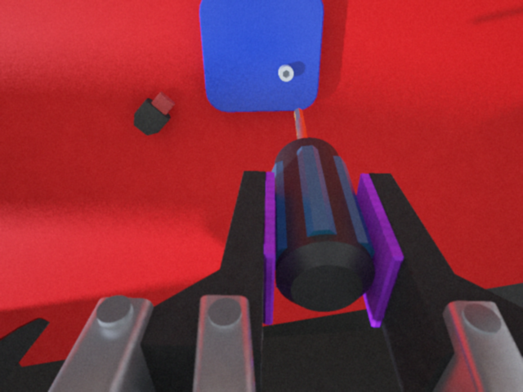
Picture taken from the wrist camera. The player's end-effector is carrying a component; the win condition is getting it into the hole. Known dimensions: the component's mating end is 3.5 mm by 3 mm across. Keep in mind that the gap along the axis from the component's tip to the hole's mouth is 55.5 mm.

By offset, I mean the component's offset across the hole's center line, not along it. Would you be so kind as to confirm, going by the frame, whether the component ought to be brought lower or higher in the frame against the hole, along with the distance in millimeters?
Higher, 3.0 mm

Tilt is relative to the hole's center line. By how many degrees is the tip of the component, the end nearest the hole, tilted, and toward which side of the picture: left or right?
4° to the right

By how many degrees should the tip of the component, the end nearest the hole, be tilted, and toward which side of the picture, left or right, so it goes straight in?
4° to the left

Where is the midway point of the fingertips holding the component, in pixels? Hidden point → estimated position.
(313, 205)

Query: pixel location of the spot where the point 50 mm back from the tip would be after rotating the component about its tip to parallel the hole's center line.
(321, 167)

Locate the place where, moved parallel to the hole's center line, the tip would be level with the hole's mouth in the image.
(284, 79)

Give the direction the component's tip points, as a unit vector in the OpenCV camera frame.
[0.02, -0.58, 0.82]

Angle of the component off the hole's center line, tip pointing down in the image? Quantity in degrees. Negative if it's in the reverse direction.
-5

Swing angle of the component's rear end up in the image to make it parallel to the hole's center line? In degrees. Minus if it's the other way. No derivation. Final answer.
5

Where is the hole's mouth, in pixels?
(286, 74)

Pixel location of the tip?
(298, 111)

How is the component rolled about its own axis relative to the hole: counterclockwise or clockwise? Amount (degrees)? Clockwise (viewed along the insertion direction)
Unclear from this view: somewhere between 29° clockwise and 7° counterclockwise. I'd look again from closer, or from another side.

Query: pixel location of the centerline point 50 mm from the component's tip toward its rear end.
(309, 180)
